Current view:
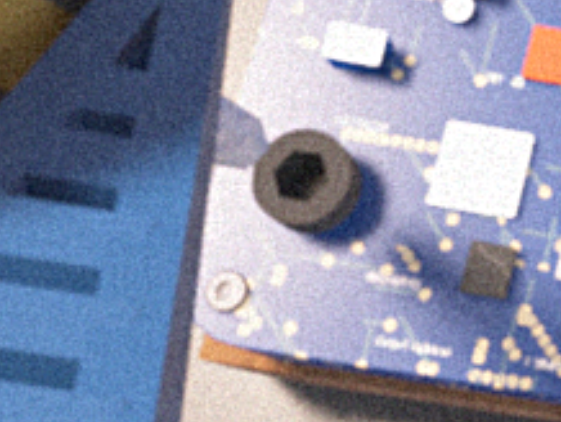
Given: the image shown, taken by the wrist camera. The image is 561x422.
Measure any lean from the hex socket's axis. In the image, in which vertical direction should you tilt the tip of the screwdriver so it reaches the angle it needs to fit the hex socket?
Down
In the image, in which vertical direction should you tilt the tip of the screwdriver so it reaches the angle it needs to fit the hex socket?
Down
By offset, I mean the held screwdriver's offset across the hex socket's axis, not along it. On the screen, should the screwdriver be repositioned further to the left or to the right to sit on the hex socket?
It should be repositioned further to the right.
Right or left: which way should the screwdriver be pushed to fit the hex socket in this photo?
It should be pushed to the right.
